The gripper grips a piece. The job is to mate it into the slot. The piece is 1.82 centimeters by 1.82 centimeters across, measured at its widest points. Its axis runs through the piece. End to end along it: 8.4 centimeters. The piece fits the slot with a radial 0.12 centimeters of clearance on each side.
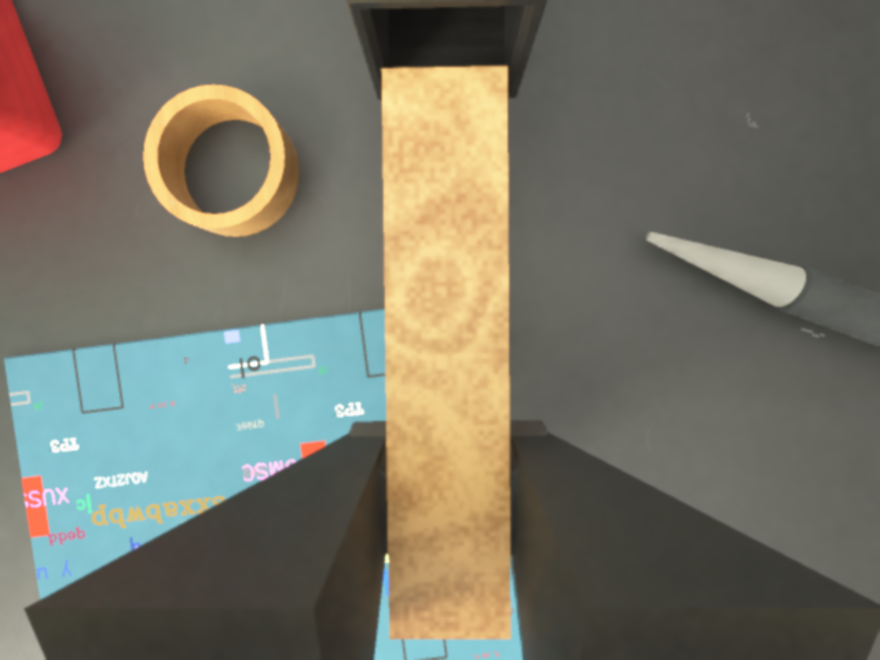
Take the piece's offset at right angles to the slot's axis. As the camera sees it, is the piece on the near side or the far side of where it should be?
the far side

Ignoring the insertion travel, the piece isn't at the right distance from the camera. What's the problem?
It's too far from the camera.
